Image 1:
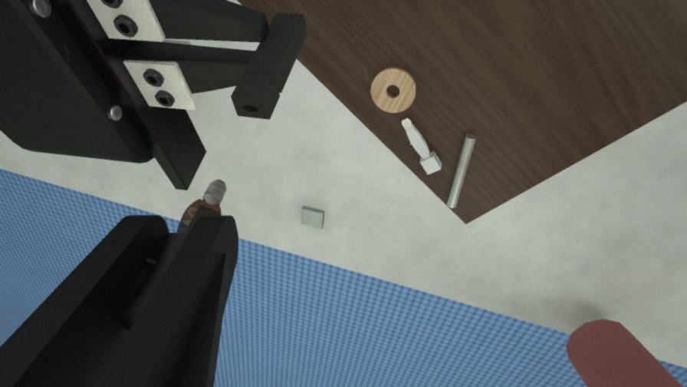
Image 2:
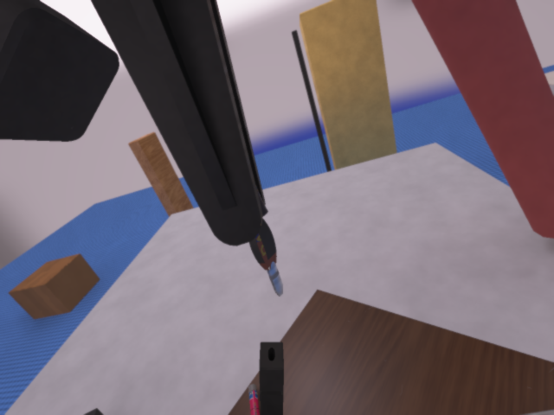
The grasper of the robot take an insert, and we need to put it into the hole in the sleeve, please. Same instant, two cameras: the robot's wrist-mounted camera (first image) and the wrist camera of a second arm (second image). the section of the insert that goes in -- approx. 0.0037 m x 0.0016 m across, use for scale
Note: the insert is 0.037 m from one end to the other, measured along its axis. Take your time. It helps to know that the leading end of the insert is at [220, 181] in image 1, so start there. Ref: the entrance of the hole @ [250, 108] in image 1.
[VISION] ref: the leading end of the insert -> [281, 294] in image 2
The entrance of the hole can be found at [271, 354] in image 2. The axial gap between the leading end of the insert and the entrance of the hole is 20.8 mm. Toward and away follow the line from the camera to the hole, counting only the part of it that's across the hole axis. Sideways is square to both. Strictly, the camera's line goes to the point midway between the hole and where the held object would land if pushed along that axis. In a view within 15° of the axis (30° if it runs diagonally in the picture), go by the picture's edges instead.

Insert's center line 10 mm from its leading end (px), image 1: [206, 209]
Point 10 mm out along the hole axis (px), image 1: [235, 138]
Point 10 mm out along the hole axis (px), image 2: [271, 326]
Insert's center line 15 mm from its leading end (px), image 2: [261, 239]
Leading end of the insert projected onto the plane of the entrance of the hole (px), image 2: [280, 354]
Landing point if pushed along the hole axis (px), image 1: [252, 116]
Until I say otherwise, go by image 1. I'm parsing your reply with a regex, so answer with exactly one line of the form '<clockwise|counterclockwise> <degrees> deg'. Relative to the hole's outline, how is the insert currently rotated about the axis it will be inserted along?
clockwise 29 deg
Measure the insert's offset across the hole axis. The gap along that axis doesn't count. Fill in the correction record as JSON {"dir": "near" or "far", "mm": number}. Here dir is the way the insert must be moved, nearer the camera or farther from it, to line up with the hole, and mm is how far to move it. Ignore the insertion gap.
{"dir": "near", "mm": 2.1}
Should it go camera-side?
Yes.
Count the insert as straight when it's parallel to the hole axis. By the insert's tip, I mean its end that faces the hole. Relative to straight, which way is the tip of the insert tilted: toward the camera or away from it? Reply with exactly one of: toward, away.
away
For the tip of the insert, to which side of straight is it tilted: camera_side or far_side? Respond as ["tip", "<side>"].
["tip", "far_side"]
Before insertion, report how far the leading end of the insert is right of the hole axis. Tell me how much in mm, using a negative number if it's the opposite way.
1.1
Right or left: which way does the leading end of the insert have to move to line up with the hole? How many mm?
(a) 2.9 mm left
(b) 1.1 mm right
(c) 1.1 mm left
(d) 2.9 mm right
c
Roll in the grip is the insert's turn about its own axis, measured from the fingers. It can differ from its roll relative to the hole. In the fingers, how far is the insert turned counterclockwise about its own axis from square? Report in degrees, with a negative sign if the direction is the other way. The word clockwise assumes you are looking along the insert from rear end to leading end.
-29
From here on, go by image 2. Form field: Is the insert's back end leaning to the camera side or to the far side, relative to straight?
The back end leans 10° to the far side.
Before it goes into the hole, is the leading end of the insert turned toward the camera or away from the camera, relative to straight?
toward
